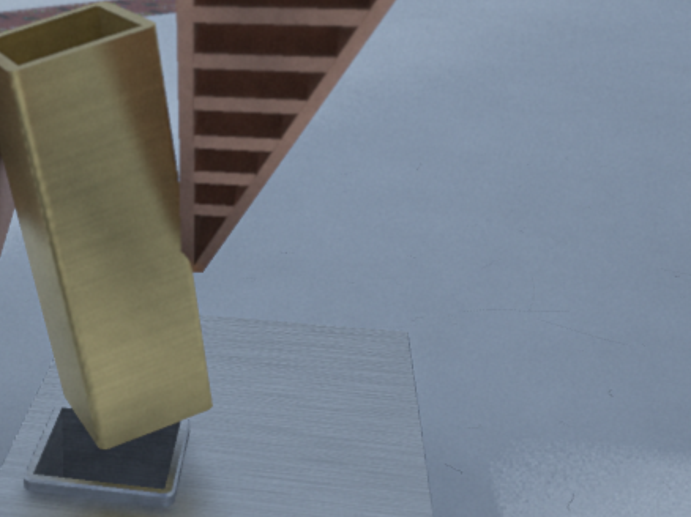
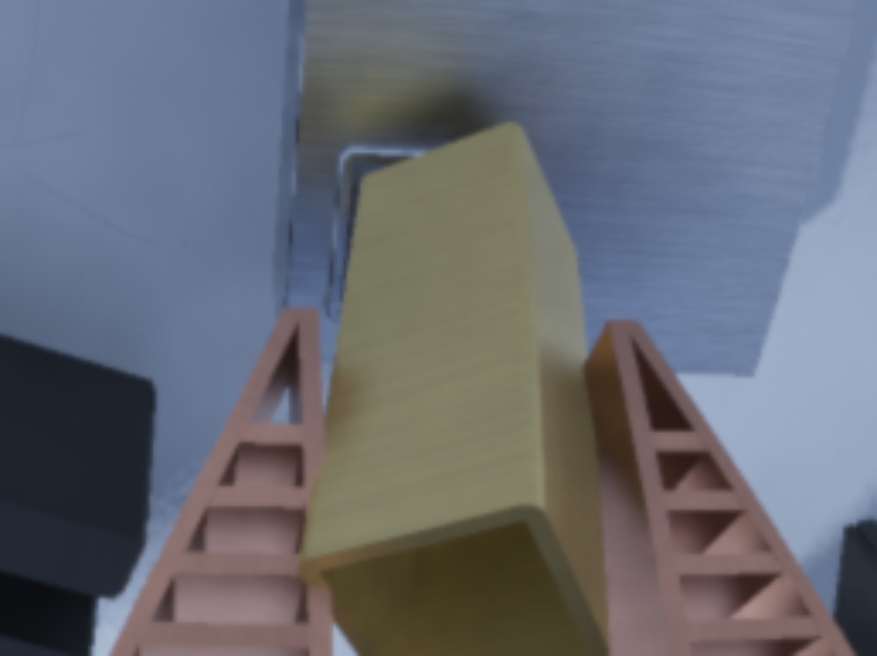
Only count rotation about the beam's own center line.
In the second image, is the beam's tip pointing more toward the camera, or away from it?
away
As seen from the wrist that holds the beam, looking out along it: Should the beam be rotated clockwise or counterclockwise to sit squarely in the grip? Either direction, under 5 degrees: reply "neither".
clockwise
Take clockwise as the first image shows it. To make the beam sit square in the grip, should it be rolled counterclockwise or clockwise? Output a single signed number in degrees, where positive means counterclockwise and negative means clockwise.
-32
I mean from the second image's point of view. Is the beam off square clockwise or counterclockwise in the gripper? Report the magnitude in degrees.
counterclockwise, 32 degrees
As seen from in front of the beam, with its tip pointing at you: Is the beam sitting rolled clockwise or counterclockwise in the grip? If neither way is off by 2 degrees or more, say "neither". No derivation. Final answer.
clockwise
